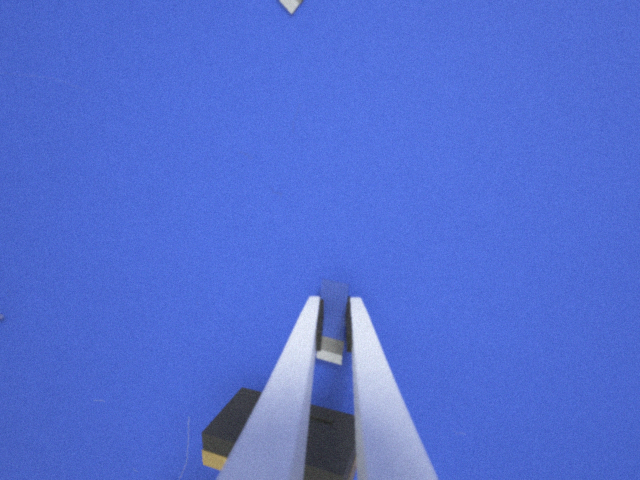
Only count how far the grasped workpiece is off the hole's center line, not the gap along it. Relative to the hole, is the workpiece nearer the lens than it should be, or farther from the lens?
Nearer
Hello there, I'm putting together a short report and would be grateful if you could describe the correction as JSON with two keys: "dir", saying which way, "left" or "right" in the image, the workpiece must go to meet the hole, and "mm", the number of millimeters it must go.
{"dir": "left", "mm": 4}
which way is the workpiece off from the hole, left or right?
right
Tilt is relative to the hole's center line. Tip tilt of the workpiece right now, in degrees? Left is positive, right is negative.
+3.3°
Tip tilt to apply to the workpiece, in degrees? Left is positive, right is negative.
-3.3°
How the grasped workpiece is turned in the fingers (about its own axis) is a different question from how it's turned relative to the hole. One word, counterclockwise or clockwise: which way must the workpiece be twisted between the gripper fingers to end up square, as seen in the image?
counterclockwise
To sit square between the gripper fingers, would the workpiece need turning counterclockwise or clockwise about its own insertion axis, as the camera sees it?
Counterclockwise
